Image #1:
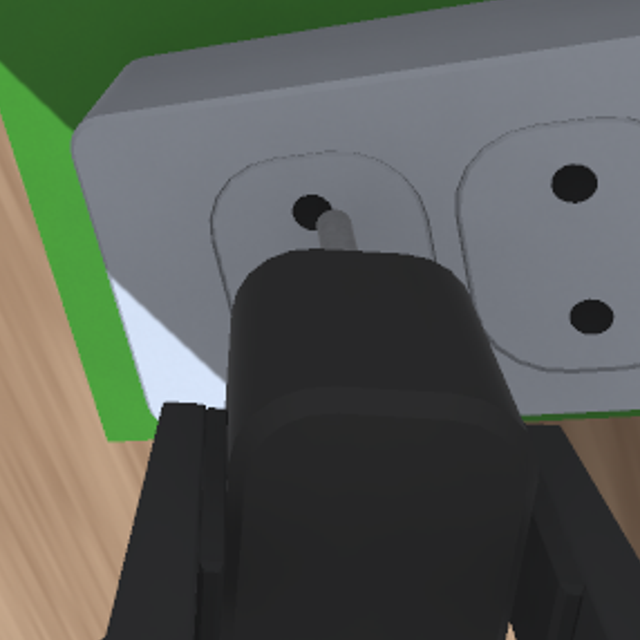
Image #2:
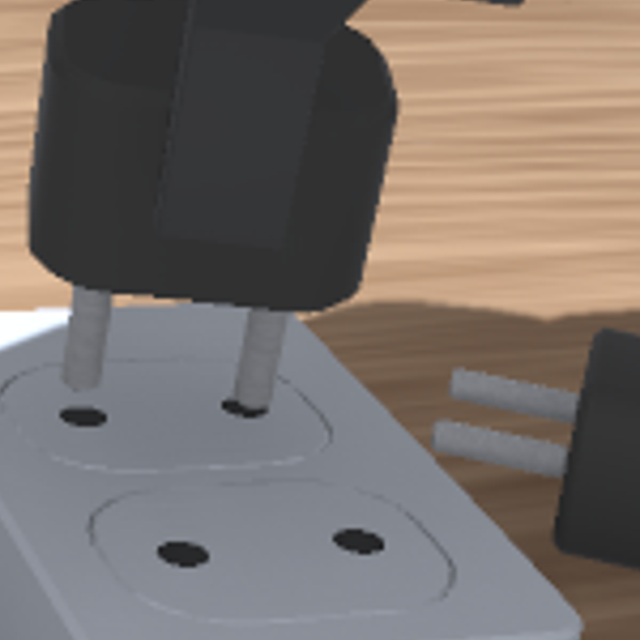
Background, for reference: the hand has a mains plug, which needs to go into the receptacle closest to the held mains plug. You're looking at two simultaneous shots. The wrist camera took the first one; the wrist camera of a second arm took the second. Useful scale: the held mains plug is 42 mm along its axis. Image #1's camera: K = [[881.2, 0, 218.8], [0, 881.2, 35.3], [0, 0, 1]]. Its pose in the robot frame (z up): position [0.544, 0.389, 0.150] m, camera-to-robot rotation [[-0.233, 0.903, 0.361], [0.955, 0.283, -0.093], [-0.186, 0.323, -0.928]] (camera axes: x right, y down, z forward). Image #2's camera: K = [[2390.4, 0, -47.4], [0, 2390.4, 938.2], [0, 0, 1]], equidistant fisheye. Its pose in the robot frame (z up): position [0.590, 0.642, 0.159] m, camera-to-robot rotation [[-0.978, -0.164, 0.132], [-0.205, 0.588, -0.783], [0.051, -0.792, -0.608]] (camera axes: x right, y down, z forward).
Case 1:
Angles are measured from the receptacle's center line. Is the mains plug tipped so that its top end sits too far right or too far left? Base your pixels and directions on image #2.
right
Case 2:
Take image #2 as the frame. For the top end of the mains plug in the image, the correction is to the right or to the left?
left
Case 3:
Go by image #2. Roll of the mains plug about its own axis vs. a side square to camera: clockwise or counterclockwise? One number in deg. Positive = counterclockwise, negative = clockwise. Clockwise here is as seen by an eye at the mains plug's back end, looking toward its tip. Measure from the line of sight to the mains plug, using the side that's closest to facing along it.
7.7
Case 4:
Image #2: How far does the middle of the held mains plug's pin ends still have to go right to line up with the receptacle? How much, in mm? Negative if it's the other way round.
0.1
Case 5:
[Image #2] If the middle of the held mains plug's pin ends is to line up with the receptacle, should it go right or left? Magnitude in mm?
Right, 0.1 mm
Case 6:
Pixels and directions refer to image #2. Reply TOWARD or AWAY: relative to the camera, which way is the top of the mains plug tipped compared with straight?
TOWARD
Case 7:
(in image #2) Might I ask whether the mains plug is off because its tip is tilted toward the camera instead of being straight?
No
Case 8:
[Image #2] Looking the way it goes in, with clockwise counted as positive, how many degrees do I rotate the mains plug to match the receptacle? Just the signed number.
-16.2
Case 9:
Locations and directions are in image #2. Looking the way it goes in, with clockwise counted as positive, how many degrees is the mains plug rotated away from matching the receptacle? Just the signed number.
+16.2
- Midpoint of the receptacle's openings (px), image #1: (326, 275)
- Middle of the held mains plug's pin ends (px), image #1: (326, 288)
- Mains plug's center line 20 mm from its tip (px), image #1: (344, 394)
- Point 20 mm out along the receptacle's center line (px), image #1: (313, 379)
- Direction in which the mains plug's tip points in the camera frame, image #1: [0.02, -0.30, 0.95]
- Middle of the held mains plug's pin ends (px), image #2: (166, 391)
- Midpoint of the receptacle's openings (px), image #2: (165, 411)
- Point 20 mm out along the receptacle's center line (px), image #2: (182, 243)
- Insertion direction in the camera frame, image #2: [-0.05, 0.79, 0.61]
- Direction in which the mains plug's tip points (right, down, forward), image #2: [-0.09, 0.68, 0.73]
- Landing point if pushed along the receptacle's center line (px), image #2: (164, 412)
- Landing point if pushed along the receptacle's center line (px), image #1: (328, 276)
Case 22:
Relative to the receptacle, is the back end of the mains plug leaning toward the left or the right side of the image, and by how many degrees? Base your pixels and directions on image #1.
Toward the right side, 9.2 degrees
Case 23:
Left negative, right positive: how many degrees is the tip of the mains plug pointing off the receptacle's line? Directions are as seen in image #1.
-9.2°
